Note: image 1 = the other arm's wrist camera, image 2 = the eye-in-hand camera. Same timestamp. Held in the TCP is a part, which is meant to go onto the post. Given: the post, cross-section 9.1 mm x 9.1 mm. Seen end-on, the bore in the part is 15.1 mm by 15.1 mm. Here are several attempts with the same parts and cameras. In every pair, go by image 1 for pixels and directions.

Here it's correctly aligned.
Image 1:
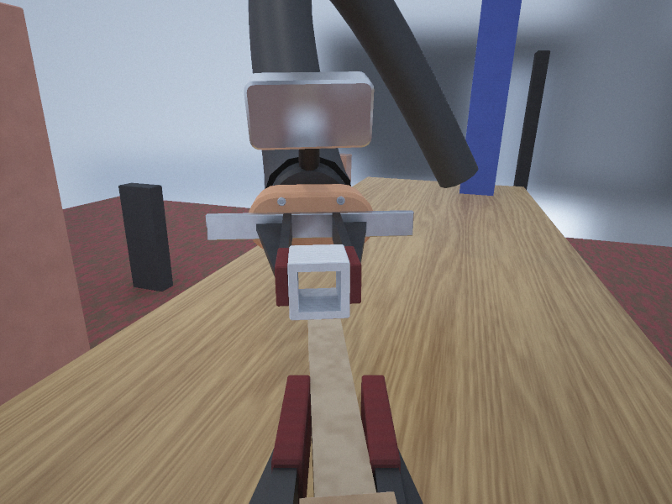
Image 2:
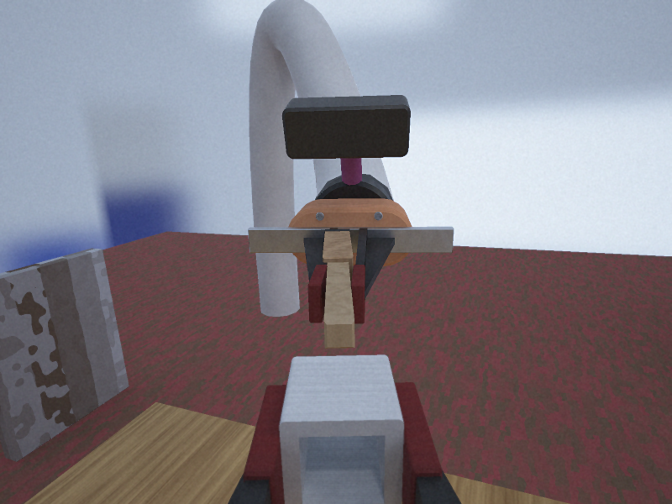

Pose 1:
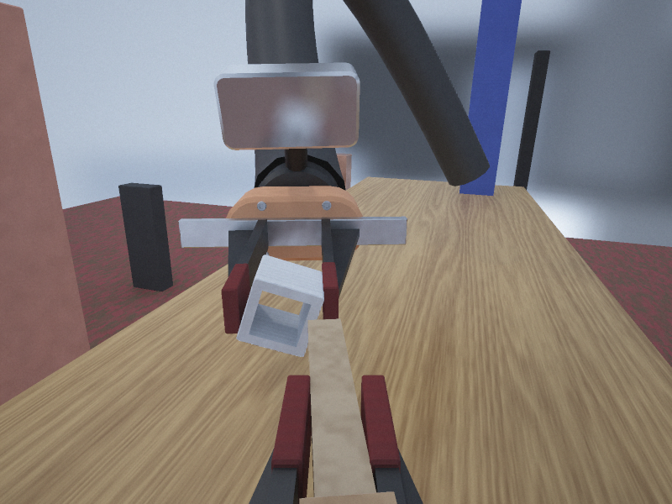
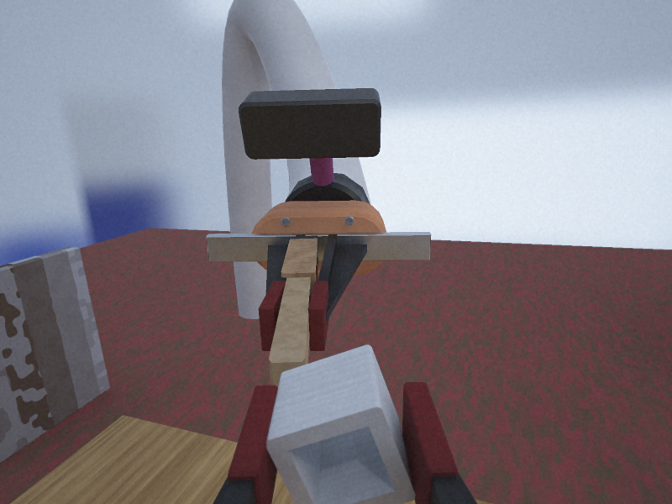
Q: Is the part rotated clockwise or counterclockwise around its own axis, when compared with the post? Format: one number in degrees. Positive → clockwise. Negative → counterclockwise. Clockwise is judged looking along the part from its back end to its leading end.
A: -19

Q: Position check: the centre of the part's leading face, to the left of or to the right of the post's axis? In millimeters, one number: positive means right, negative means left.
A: -12.9

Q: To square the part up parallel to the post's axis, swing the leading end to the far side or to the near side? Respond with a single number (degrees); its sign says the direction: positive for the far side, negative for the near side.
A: -1

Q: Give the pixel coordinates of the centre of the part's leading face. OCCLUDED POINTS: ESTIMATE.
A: (279, 319)

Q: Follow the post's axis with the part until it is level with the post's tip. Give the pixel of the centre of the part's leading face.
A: (278, 334)

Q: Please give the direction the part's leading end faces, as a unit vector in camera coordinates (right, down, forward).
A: [0.05, 0.31, -0.95]

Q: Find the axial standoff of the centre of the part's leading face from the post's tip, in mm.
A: 9.3 mm

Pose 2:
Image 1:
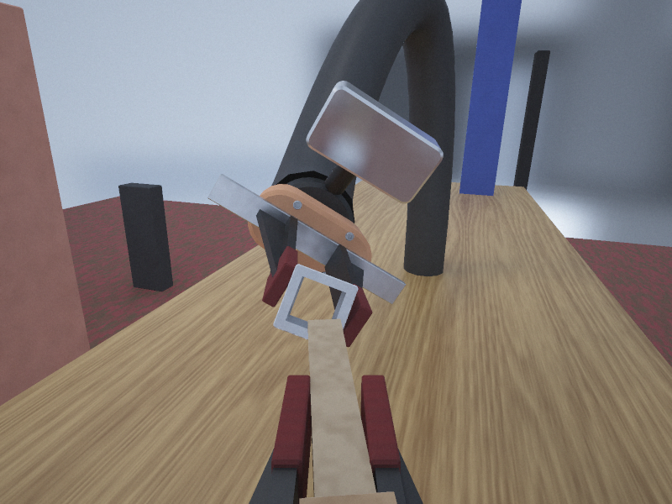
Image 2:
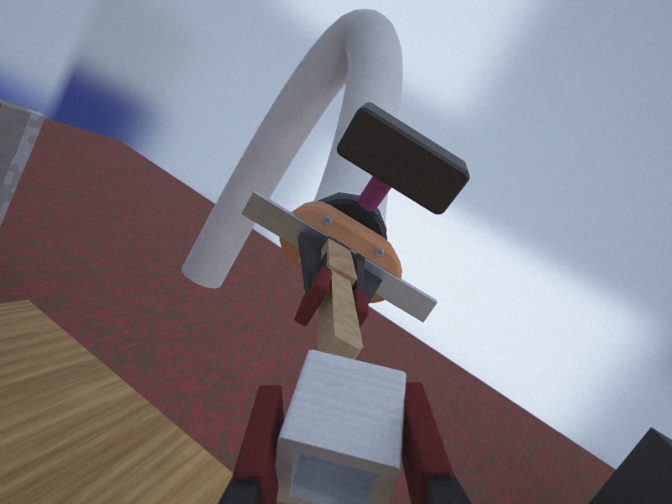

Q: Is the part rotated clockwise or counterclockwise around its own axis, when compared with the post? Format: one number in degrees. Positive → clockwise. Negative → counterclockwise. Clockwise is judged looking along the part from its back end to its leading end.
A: -22

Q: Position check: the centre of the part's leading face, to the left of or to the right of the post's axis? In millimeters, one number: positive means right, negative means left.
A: -1.7

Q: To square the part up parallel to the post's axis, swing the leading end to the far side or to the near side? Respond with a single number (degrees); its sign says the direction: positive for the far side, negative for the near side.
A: 21

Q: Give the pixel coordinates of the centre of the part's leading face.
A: (315, 306)

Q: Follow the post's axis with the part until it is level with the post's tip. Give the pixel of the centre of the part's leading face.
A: (318, 332)

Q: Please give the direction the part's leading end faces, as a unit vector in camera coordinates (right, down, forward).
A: [0.05, -0.07, -1.00]

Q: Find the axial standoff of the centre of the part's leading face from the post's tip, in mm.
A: 16.9 mm
